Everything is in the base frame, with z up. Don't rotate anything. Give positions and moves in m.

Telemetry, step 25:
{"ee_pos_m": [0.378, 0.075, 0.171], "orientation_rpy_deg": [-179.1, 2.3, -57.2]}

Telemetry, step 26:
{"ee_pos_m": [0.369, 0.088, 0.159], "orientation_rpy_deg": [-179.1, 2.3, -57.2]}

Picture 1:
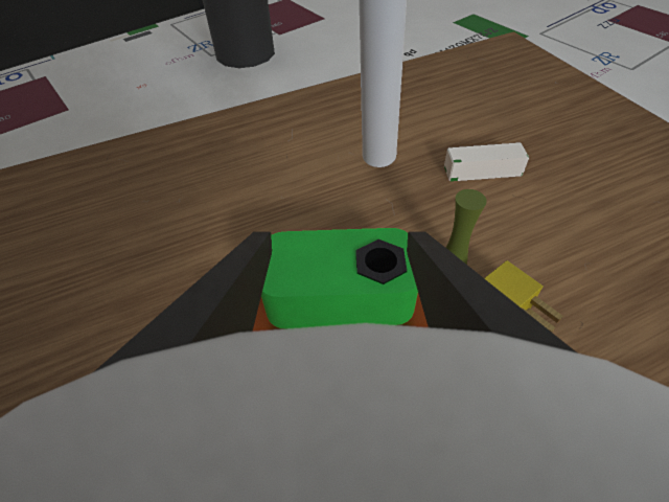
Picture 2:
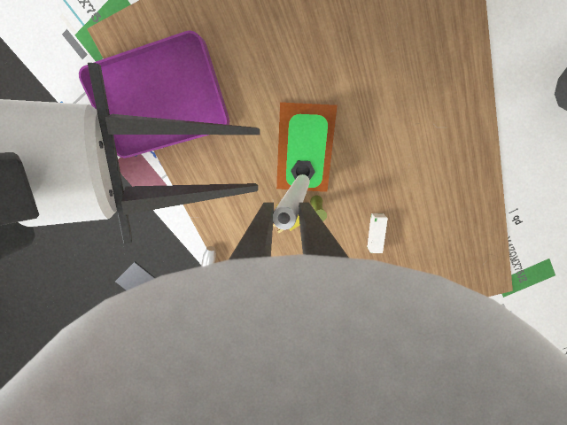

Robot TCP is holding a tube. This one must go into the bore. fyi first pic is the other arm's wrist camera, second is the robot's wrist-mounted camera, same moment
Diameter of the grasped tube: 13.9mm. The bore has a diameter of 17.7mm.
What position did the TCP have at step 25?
[0.378, 0.075, 0.171]
